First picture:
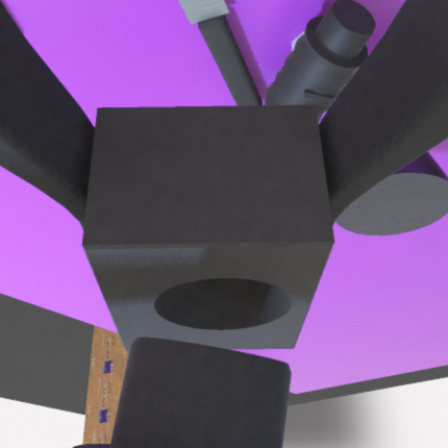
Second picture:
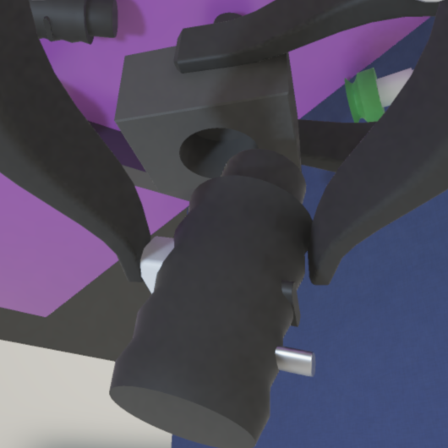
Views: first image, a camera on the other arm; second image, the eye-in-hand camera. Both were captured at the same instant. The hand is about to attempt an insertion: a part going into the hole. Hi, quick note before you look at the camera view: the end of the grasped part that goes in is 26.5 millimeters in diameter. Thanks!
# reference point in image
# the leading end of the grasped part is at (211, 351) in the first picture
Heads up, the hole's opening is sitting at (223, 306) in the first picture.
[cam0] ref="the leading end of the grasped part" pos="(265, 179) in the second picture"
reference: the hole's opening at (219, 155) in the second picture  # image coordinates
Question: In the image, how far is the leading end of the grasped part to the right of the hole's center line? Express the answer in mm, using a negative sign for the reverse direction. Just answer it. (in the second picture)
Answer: 14.9

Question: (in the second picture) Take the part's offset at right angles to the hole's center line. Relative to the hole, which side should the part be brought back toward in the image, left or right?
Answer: Left

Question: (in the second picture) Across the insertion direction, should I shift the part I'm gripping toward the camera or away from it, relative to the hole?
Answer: I should shift it away from the camera.

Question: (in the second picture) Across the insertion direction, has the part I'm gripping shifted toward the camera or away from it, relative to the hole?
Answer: It has shifted toward the camera.

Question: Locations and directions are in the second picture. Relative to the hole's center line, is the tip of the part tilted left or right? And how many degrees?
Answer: right, 16 degrees

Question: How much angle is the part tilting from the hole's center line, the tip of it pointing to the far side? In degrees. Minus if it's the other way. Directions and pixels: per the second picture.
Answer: 8

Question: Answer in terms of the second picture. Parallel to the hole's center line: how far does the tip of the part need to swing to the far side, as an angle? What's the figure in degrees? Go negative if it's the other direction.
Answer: -8
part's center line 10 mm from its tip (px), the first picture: (201, 415)
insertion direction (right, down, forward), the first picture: [-0.01, -0.86, 0.52]
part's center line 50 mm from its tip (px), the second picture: (217, 316)
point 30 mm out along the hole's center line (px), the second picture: (217, 232)
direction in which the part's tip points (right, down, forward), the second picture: [0.30, -0.78, 0.55]
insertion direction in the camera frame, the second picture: [0.02, -0.88, 0.47]
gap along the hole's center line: 13.9 mm
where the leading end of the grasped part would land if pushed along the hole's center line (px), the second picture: (264, 144)
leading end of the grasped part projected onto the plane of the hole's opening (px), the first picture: (210, 273)
